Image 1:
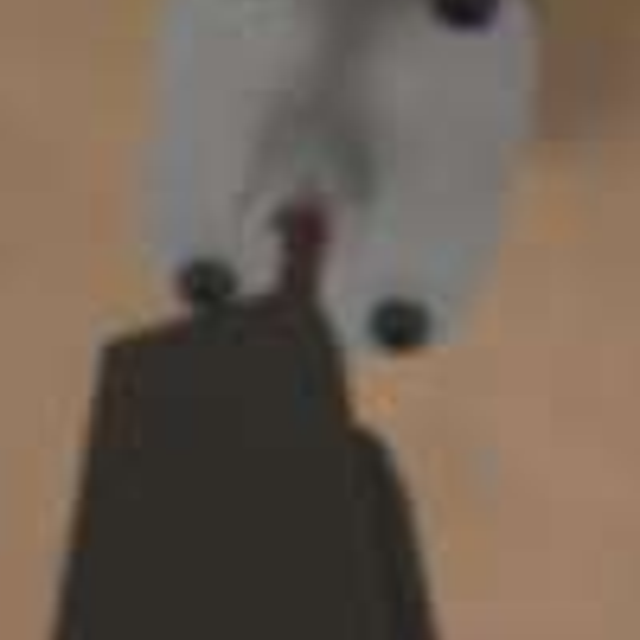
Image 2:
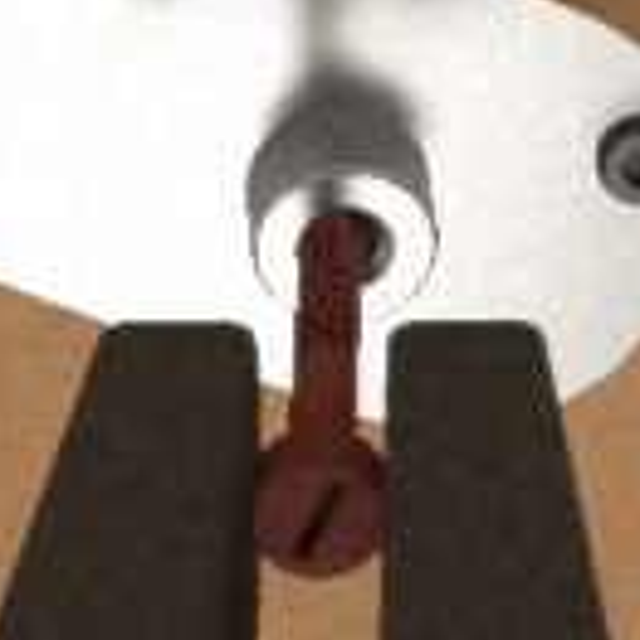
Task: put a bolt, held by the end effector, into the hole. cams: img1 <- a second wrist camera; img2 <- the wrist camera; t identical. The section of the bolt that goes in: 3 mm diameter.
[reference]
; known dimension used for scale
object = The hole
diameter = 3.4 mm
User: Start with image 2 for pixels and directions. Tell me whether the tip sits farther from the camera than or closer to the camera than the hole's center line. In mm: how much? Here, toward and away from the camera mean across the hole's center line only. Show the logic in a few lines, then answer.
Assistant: Image 2: tip at (331, 241), hole at (345, 249)
Image 1: tip at (304, 227), hole at (299, 232)
Let g be the gap along the axis, d the offset away from image 2's camera, and s the offset to the right in image 2
s ≈ -0.6 mm
In image 2 it looks -0.4 mm out along the axis: 0.56 g + 0.83 d = -0.4
In image 1 it looks 0.3 mm across the axis (right is positive): -0.82 d + 0.58 s = 0.3
Solving: g = 0.5 mm, d = -0.8 mm
=> Closer, 0.8 mm

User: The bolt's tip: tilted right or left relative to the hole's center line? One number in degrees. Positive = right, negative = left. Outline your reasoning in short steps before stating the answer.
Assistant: Tip at (331, 241)
20 mm back along its center line: (320, 473)
If it were straight, that would be at (366, 516)
The difference has a component of 39.6 px left
At about 24.65 px/mm, that's 39.6 / 24.65 = 1.6 mm
Its rear end leans asin(1.6 / 20) = 5° that way, so its tip points right
=> +5

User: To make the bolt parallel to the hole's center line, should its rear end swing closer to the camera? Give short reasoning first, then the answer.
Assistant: If it were straight, the bolt would be seen about 34° from end-on
It's seen about 28° from end-on
Its rear end leans 34 - 28 = 6° closer to the camera, so its tip points farther from the camera
=> No
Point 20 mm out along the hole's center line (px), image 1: (249, 484)
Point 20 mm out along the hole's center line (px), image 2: (382, 524)
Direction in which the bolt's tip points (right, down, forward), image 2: [0.00, -0.31, 0.95]
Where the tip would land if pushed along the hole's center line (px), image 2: (330, 237)
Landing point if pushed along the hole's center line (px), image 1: (305, 223)

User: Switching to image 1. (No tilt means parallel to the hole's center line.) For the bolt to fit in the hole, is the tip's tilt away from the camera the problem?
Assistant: Yes

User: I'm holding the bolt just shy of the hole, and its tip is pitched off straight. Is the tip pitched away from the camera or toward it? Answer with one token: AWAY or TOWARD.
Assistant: AWAY
